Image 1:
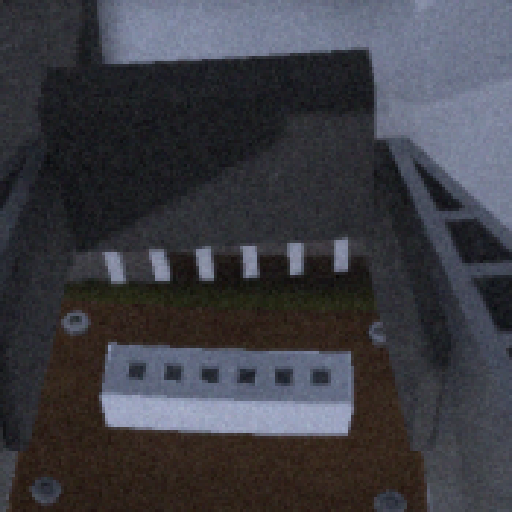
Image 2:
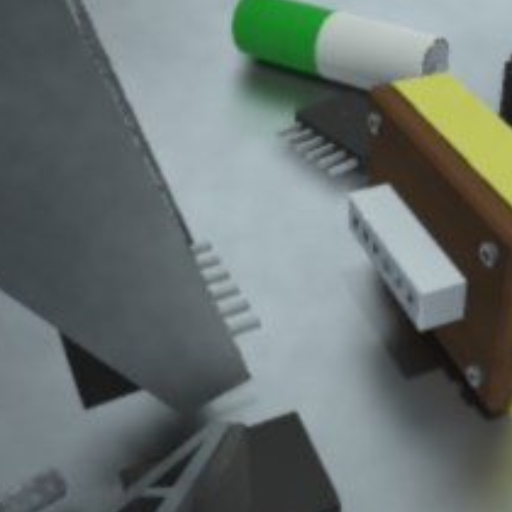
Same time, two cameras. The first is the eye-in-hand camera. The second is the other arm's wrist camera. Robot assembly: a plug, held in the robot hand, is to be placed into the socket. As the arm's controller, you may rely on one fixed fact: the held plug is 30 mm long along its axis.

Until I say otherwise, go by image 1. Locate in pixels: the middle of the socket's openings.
(228, 374)
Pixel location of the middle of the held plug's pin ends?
(229, 273)
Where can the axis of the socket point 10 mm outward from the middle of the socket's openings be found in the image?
(227, 336)
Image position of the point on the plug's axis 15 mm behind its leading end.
(218, 184)
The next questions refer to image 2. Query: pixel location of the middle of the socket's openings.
(381, 258)
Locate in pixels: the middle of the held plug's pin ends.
(233, 280)
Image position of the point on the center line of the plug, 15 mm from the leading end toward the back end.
(149, 307)
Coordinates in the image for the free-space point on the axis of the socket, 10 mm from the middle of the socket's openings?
(333, 271)
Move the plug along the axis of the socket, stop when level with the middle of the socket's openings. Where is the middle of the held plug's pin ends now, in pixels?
(380, 242)
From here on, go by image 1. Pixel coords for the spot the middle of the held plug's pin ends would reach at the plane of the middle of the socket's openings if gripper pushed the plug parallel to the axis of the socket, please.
(231, 396)
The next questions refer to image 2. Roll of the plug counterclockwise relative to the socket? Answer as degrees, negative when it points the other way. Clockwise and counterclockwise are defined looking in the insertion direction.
+3.1
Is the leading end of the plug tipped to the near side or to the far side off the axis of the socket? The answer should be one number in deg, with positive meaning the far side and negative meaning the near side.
+2.6
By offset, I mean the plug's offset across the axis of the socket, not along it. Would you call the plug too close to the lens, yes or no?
Yes
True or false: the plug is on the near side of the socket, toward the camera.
True
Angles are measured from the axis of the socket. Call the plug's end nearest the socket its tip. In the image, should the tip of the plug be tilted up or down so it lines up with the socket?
down
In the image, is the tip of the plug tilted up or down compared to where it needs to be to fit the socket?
up
